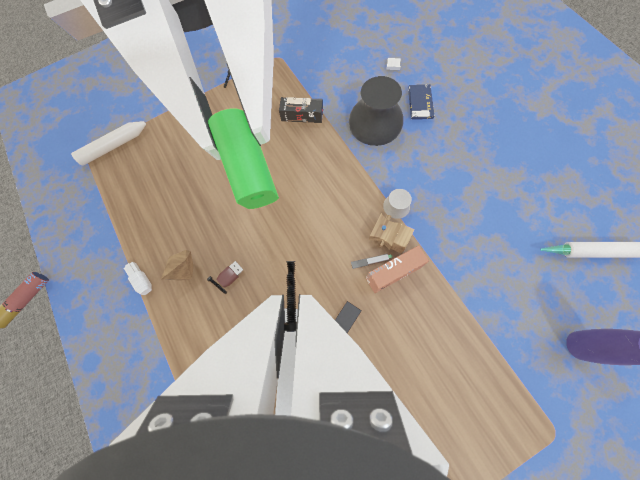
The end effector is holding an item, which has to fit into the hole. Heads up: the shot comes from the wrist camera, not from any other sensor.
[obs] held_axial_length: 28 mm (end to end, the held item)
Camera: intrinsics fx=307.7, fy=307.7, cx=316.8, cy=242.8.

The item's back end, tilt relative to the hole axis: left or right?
Left
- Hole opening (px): [257, 197]
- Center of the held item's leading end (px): [290, 261]
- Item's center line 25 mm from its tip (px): [291, 323]
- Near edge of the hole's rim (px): [256, 195]
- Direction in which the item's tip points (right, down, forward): [-0.01, -1.00, 0.04]
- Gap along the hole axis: 28.2 mm
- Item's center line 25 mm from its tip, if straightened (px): [311, 320]
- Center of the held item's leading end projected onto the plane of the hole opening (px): [267, 195]
